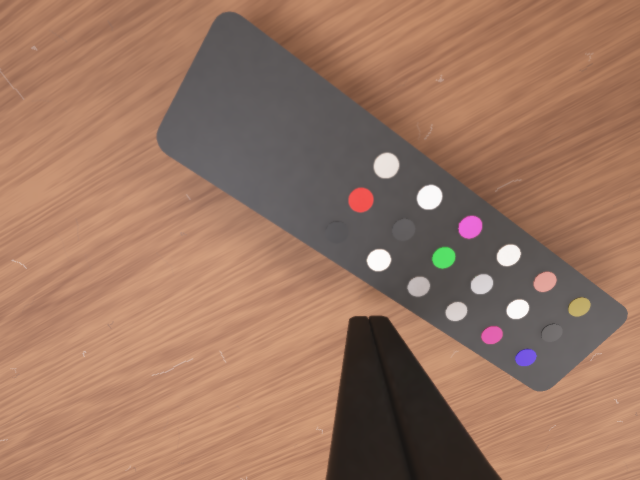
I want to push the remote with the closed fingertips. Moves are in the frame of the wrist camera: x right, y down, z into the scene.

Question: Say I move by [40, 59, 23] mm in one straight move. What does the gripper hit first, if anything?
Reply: Nothing
